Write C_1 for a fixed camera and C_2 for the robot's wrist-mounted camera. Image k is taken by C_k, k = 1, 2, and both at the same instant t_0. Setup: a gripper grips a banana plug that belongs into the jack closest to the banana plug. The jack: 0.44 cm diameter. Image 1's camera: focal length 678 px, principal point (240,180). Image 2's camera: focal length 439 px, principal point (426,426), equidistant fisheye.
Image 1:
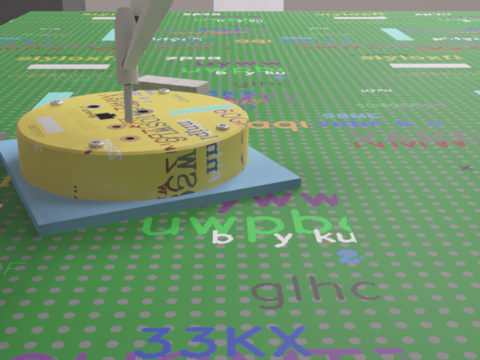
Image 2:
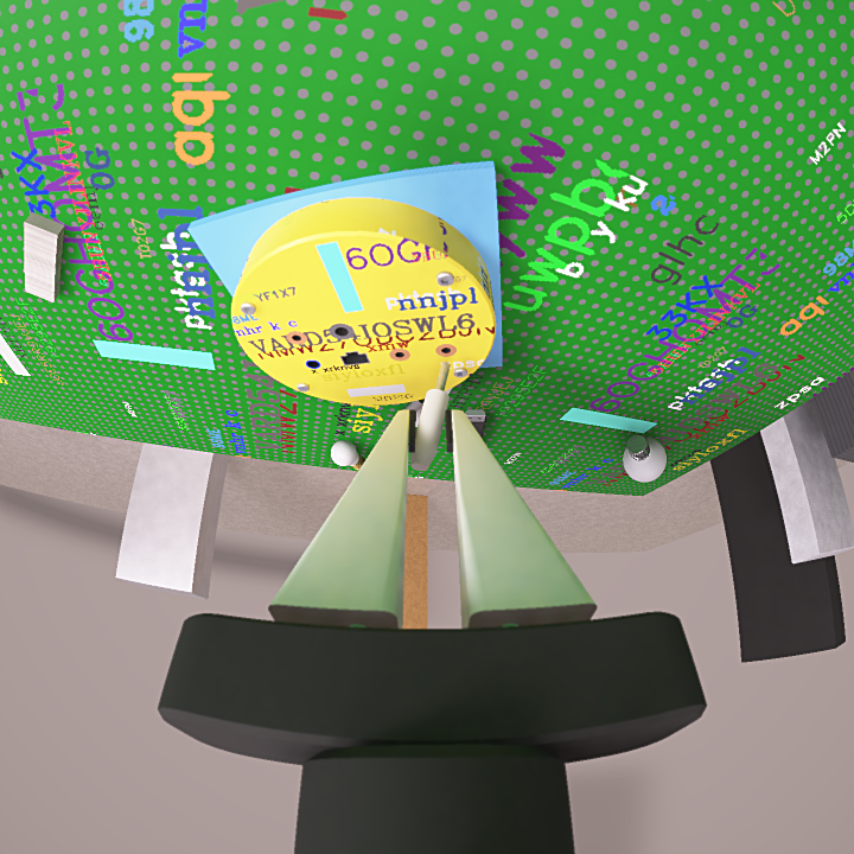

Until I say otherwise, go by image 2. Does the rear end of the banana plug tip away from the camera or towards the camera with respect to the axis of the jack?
towards
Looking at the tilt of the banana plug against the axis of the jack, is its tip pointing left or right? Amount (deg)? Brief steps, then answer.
Tip at (446,363)
50 mm back along its center line: (420,462)
If it were straight, that would be at (449,468)
The difference has a component of 28.3 px left
At about 2.56 px/mm, that's 28.3 / 2.56 = 11.1 mm
Its rear end leans asin(11.1 / 50) = 13° that way, so its tip points right
=> right, 13 deg
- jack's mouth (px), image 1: (130,138)
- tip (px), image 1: (129,122)
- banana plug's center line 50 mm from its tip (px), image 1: (124,12)
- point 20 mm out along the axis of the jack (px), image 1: (127,96)
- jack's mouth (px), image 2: (446,350)
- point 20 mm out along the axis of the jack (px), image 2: (447,387)
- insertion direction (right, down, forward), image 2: [0.00, -0.89, 0.46]
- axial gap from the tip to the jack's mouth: 7.6 mm
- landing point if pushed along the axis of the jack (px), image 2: (446,350)
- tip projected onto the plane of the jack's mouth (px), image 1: (130,138)
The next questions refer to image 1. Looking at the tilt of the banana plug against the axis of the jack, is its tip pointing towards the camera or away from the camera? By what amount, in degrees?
towards, 13 deg
